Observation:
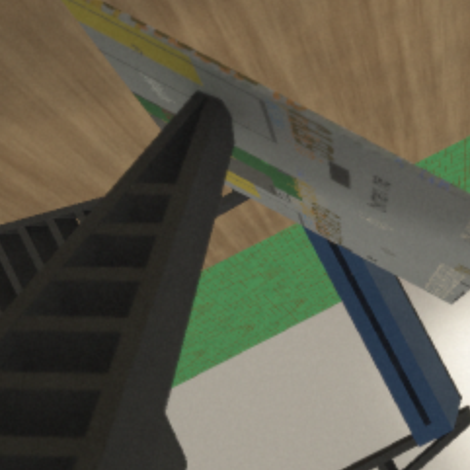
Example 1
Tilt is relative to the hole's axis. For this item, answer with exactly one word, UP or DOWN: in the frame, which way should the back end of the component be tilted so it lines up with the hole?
DOWN
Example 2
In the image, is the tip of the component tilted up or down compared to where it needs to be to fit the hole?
down
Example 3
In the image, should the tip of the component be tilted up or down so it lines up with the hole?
up
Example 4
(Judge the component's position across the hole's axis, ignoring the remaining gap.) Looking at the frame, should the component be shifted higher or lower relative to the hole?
Lower
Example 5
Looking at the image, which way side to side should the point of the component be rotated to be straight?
Right
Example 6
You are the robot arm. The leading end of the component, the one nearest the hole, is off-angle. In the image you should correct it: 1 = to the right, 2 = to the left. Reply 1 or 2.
1
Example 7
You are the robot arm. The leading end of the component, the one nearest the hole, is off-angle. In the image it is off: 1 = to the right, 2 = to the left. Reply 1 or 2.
2
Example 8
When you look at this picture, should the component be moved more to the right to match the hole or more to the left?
right
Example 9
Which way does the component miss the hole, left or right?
left
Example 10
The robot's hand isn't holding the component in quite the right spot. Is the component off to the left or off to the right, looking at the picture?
It's off to the left.
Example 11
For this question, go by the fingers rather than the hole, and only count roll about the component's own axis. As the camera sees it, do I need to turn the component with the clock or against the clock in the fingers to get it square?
against
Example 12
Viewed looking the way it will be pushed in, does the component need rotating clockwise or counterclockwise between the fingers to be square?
counterclockwise
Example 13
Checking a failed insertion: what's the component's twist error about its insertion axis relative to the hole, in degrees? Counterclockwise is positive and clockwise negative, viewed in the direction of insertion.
34.1°
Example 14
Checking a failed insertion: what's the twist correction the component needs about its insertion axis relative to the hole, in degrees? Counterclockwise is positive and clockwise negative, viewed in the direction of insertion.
-34.1°
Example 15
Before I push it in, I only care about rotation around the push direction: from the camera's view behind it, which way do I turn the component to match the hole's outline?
Clockwise
